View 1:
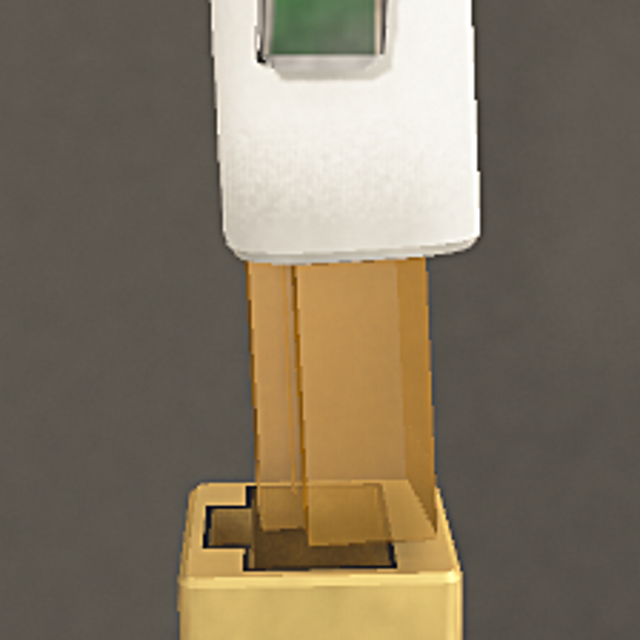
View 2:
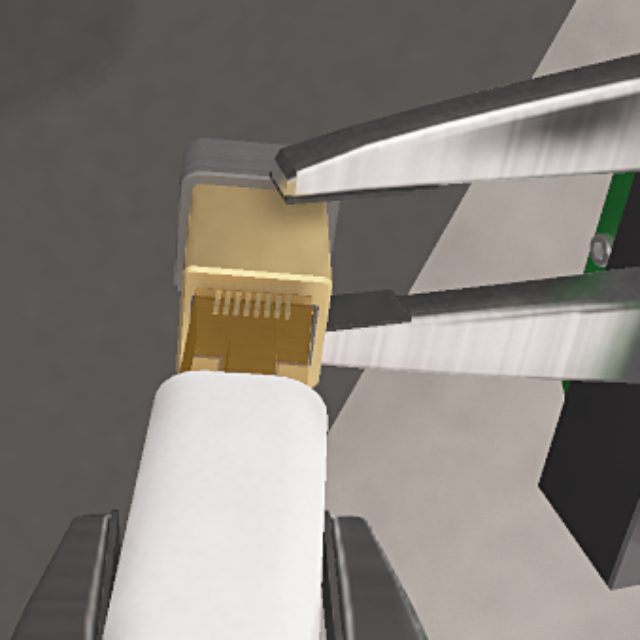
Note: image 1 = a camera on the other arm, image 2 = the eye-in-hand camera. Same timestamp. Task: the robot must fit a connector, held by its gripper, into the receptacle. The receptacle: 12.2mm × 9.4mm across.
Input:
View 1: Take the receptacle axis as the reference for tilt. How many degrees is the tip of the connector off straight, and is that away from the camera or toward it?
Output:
3.5°, toward the camera
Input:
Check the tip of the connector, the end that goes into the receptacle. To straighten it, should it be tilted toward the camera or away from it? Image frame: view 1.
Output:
Away from it
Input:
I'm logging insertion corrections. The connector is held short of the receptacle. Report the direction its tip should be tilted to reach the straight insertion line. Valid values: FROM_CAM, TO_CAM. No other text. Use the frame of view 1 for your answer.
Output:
FROM_CAM
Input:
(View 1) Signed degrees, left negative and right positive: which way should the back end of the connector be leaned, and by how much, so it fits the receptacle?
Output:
+2.2°
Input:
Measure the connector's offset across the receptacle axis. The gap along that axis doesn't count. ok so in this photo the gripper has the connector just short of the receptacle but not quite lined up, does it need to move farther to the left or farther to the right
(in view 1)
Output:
farther to the left
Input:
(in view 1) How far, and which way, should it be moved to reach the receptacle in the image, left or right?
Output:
2.4 mm left
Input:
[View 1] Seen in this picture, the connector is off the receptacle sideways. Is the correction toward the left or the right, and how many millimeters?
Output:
Toward the left, 2.4 mm
